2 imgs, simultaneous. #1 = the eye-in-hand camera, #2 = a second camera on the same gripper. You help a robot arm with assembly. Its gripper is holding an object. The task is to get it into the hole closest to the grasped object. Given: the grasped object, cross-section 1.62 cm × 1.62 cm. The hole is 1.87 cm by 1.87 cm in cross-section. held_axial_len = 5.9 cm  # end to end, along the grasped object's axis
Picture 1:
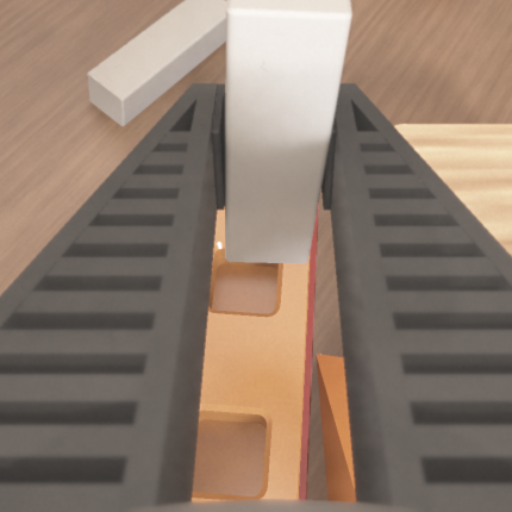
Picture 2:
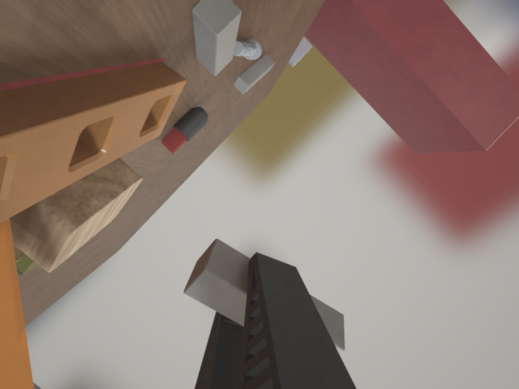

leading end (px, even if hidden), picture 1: [266, 229]
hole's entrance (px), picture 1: [244, 278]
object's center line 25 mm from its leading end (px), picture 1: [274, 146]
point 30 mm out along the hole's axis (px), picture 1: [240, 230]
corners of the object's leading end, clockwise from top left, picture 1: [230, 198], [303, 200], [305, 263], [227, 260]
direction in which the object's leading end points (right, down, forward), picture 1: [-0.06, 0.66, 0.75]
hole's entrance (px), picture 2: [94, 143]
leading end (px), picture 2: [199, 264]
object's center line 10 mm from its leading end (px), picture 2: [223, 278]
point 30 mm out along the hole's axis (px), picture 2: [162, 190]
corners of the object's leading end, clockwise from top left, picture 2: [215, 238], [202, 269], [183, 291], [196, 260]
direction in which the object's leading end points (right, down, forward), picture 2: [-0.82, -0.54, -0.19]
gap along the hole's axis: 56.7 mm
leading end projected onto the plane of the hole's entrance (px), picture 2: [63, 170]
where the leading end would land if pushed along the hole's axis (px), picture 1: [266, 324]
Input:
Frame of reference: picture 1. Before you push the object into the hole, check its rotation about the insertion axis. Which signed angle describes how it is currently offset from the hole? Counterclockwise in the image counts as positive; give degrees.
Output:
+4°
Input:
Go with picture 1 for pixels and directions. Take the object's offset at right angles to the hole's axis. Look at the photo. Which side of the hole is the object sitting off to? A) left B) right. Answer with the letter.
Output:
B
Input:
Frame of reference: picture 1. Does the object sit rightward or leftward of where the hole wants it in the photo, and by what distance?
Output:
Rightward, 5.7 mm
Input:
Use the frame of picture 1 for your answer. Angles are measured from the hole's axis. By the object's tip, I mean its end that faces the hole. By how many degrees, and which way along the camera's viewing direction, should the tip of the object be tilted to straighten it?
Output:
8° away from the camera
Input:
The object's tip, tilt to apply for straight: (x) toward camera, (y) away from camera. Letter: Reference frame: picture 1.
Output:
y
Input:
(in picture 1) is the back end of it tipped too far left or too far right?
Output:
right
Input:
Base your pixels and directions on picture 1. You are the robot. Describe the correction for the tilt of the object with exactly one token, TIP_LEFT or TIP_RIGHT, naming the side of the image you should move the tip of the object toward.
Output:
TIP_RIGHT
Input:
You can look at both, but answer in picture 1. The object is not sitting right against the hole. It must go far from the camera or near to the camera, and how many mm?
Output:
Far from the camera, by 13.6 mm.
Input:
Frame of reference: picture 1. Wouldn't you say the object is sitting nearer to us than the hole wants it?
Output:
Yes
